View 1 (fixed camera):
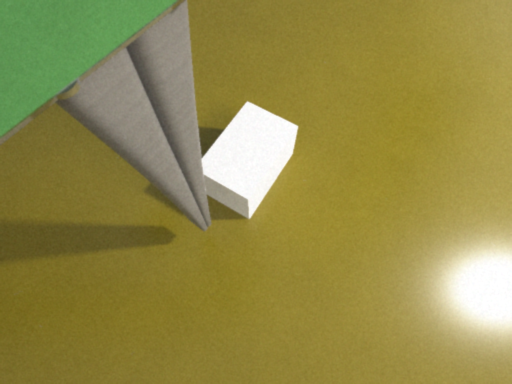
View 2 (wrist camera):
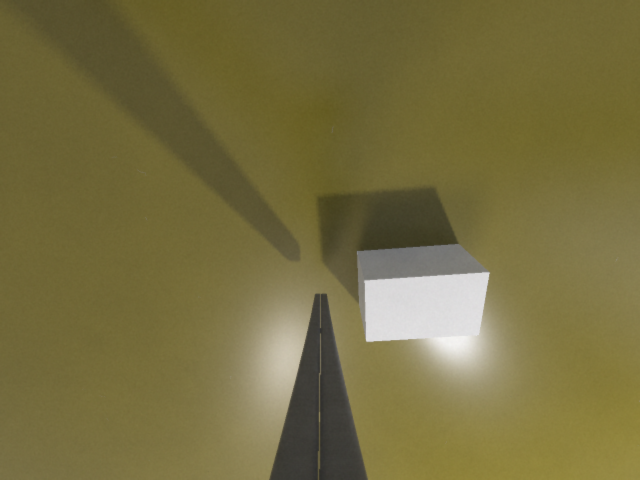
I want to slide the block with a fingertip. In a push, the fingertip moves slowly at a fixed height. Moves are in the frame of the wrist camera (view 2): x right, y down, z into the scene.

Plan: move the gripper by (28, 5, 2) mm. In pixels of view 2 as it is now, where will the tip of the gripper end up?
(374, 309)

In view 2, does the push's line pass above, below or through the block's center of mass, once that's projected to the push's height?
Below it

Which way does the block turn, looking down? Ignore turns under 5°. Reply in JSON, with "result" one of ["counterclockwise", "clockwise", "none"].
{"result": "counterclockwise"}

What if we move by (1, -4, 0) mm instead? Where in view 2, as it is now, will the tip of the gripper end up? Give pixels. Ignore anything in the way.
(322, 293)

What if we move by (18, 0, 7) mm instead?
(354, 297)
